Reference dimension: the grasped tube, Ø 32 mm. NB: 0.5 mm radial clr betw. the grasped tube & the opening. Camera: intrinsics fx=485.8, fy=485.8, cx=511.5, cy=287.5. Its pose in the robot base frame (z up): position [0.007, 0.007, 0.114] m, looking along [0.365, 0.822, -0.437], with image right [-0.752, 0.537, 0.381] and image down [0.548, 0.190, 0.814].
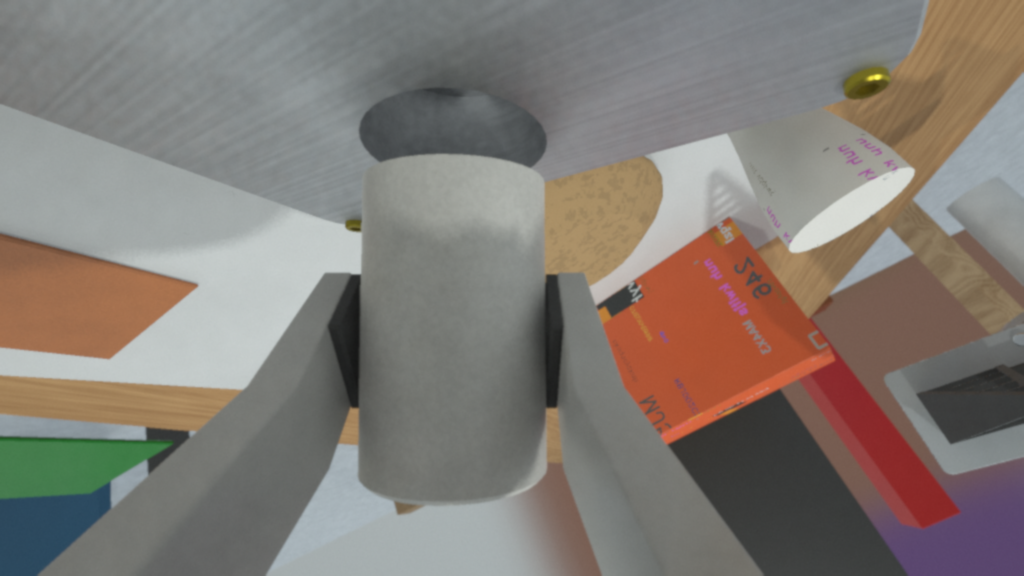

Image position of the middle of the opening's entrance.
(454, 145)

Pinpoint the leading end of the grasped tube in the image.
(455, 184)

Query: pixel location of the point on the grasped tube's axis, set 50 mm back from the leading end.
(454, 468)

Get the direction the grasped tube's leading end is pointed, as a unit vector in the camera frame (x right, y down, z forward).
[0.00, -1.00, 0.07]

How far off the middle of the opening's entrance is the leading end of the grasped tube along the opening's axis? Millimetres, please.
6.5 mm

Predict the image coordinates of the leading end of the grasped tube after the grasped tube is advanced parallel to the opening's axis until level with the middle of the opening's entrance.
(456, 151)

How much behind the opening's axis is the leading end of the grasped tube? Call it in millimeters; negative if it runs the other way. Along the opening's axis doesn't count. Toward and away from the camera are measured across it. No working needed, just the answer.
2.2

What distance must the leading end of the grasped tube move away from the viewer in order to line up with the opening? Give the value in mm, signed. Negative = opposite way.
-2.2

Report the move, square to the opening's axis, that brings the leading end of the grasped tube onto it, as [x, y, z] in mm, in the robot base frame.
[-1.1, -1.9, 0.6]

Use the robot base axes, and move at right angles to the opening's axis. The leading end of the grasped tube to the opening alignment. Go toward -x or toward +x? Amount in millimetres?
-x, 1.1 mm

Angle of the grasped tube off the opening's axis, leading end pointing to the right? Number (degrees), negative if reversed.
-1

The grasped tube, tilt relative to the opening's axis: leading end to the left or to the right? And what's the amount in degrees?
Left, 1°

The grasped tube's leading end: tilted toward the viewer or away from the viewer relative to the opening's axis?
Toward

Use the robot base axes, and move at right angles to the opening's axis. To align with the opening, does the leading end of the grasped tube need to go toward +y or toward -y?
-y
